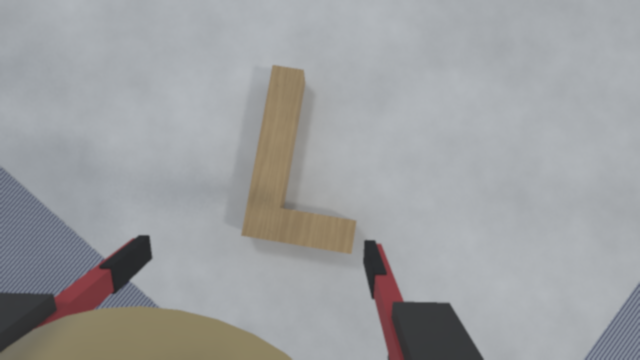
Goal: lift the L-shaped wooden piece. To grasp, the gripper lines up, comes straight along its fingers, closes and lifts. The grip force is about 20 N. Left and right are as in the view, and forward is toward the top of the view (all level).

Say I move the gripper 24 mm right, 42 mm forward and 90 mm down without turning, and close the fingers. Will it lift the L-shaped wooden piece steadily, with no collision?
Yes.

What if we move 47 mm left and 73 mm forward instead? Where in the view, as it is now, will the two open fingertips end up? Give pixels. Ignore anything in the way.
(61, 91) and (263, 95)

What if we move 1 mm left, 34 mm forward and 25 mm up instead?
(119, 165) and (367, 171)

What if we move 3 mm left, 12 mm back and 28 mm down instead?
(171, 263) and (350, 267)

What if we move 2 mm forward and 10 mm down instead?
(162, 239) and (361, 244)

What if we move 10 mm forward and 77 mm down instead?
(209, 219) and (348, 222)

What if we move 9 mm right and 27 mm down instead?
(193, 241) and (373, 245)

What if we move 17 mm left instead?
(115, 246) and (327, 251)
